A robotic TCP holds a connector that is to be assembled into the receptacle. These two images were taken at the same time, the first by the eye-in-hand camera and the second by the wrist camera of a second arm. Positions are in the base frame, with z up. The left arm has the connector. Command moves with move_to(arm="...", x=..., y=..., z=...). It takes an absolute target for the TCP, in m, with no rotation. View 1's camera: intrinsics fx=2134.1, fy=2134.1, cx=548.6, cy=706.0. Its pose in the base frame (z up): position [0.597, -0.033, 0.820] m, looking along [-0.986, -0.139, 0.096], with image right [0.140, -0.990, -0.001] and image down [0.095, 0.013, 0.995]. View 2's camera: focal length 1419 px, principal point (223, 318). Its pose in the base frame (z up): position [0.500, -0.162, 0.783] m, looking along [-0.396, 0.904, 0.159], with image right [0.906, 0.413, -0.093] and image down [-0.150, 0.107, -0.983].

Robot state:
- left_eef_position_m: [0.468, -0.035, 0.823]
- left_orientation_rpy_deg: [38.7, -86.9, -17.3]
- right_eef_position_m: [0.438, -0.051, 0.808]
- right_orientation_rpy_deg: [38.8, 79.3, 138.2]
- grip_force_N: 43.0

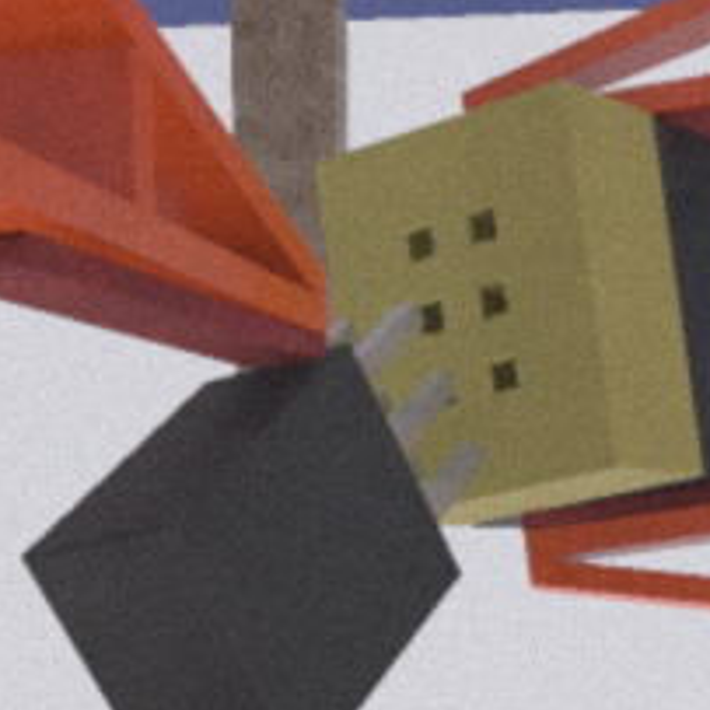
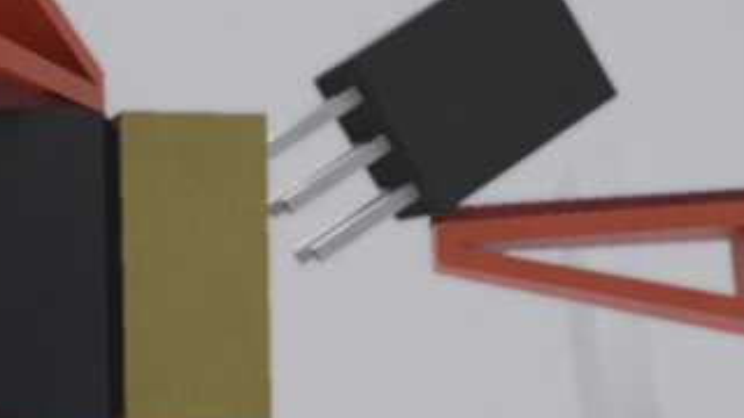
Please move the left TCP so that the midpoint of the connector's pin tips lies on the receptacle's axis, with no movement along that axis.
move_to(arm="left", x=0.468, y=-0.036, z=0.817)
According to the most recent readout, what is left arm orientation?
[38.7, -86.9, -17.3]
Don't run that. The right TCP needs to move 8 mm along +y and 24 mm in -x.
move_to(arm="right", x=0.414, y=-0.043, z=0.808)
